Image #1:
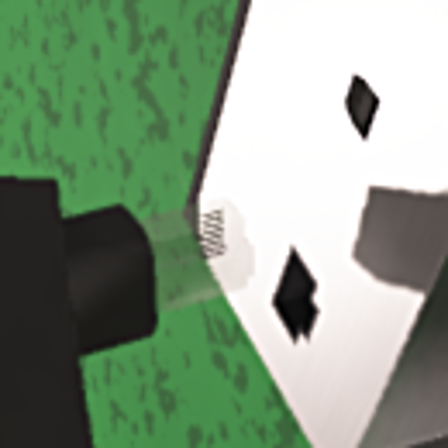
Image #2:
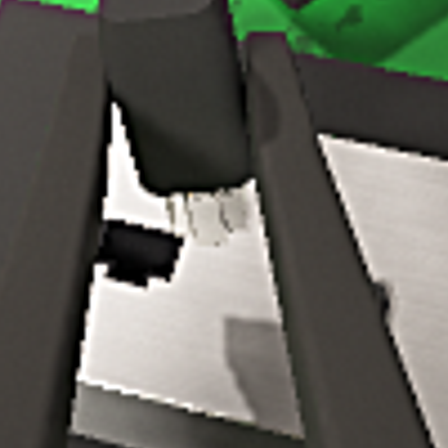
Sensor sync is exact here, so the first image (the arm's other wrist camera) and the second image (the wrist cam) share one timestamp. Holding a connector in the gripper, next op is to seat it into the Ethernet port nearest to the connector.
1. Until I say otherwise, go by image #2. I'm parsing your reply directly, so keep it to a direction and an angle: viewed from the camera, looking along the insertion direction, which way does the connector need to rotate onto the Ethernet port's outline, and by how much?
clockwise 17°

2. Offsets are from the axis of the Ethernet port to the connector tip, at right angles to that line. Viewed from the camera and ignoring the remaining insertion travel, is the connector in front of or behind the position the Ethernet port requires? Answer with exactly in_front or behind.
in_front

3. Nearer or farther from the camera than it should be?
nearer
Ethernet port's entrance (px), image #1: (294, 294)
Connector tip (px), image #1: (237, 241)
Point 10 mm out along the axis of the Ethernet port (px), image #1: (234, 307)
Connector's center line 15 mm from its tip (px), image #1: (139, 269)
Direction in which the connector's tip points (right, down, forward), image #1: [0.95, -0.24, 0.21]
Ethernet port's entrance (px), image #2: (137, 248)
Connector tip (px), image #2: (211, 216)
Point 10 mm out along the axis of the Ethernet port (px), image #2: (133, 215)
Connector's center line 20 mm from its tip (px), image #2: (192, 139)
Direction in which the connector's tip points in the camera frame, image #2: [0.18, 0.70, 0.70]
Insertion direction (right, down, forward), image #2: [0.06, 0.68, 0.73]
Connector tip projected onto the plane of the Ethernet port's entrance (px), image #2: (213, 255)
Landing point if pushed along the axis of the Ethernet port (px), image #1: (309, 227)
